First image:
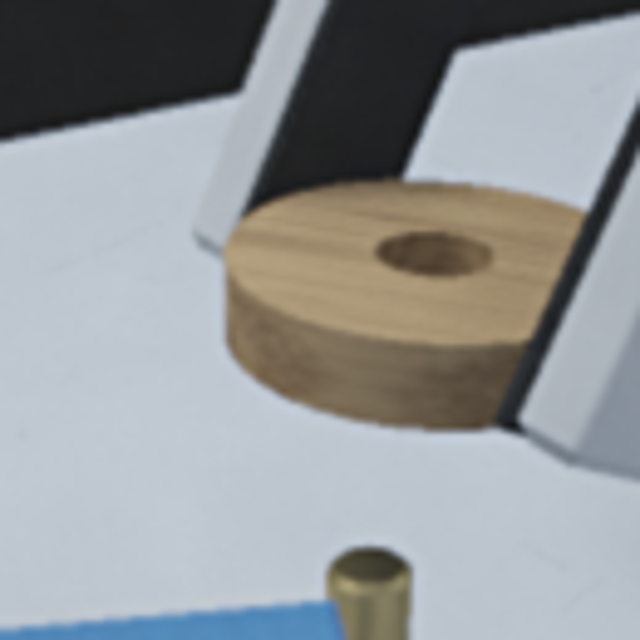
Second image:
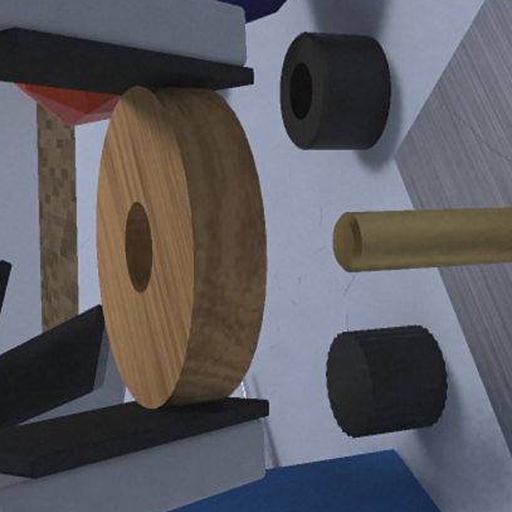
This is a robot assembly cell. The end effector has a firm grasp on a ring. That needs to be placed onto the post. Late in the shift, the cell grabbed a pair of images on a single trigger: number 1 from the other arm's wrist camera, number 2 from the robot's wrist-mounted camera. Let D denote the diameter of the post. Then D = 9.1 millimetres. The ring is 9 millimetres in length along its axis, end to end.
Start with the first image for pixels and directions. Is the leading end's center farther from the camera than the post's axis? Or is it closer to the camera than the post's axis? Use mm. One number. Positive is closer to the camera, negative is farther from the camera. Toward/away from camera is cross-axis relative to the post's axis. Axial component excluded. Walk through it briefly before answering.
The first image: leading end at (428, 337), post at (370, 564)
The second image: leading end at (204, 244), post at (342, 242)
Let g be the gap along the axis, d the offset away from the first image's camera, and s the offset to the right in the first image
s ≈ 5.3 mm
In the first image it looks 22.6 mm out along the axis: 0.83 g + 0.56 d - 0.01 s = 22.6
In the second image it looks 18.2 mm out along the axis: 0.9 g - 0.28 d - 0.34 s = 18.2
Solving: g = 23.8 mm, d = 5.1 mm
Answer: -5.1
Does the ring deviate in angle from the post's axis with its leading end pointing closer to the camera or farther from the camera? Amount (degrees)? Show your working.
Leading end at (428, 337)
10 mm back along its center line: (435, 243)
If it were straight, that would be at (432, 244)
The difference has a component of 1.1 px farther from the camera
At about 4.19 px/mm, that's 1.1 / 4.19 = 0.3 mm
Its back end leans asin(0.3 / 10) = 2° that way, so its leading end points closer to the camera
Answer: Closer, 2°
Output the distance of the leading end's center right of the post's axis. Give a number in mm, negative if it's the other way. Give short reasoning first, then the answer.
Leading end at (428, 337), post at (370, 564)
Gap along the axis ≈ 23.8 mm
Pushed straight on, it lands at (421, 539)
Its miss has a component of 50.9 px right
Scale that way ≈ 9.59 px/mm
Offset = 50.9 / 9.59 = 5.3 mm
Answer: 5.3
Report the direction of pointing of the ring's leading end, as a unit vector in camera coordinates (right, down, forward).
[0.00, 0.86, 0.50]
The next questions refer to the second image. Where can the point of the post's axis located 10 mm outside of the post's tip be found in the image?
(280, 245)
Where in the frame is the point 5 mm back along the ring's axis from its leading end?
(167, 246)
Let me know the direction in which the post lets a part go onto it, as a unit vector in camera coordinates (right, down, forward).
[0.88, -0.04, 0.47]
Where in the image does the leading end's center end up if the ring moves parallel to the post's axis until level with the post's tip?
(365, 237)
